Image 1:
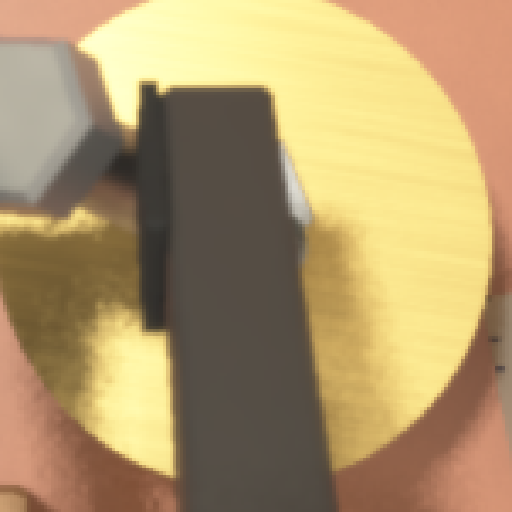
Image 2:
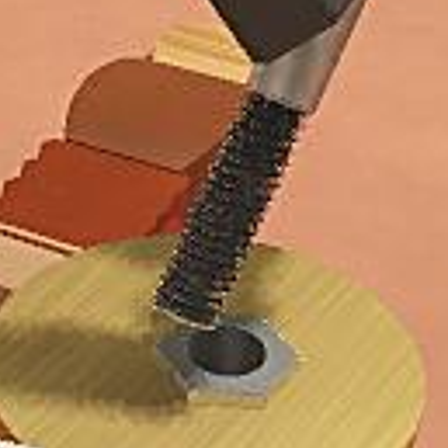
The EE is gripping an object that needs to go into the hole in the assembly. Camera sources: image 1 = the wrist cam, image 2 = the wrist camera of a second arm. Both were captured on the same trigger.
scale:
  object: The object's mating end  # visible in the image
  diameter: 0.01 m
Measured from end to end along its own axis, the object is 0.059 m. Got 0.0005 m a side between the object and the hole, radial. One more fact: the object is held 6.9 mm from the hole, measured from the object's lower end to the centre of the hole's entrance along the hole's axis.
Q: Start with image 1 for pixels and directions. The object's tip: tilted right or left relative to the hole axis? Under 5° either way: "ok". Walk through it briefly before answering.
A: Tip at (271, 248)
50 mm back along its center line: (52, 140)
If it were straight, that would be at (330, 216)
The difference has a component of 271.3 px left
At about 10.82 px/mm, that's 271.3 / 10.82 = 25.1 mm
Its rear end leans asin(25.1 / 50) = 30° that way, so its tip points right
So: right

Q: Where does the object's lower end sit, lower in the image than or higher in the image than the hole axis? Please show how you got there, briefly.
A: Tip at (271, 248), hole at (232, 204)
Gap along the axis ≈ 6.9 mm
Pushed straight in, it lands at (265, 251)
Its miss has a component of 47.4 px toward the bottom of the picture
Scale that way ≈ 8.32 px/mm
Offset = 47.4 / 8.32 = 5.7 mm
So: lower

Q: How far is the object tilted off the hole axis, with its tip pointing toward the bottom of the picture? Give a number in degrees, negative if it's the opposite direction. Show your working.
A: Tip at (271, 248)
50 mm back along its center line: (52, 140)
If it were straight, that would be at (330, 216)
The difference has a component of 83.5 px toward the top of the picture
At about 10.83 px/mm, that's 83.5 / 10.83 = 7.7 mm
Its rear end leans asin(7.7 / 50) = 9° that way, so its tip points toward the bottom of the picture
So: 9
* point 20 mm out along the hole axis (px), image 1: (247, 189)
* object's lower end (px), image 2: (182, 315)
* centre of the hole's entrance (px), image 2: (226, 351)
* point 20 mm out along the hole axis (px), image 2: (243, 231)
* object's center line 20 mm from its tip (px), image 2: (244, 176)
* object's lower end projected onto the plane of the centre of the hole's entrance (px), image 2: (177, 355)
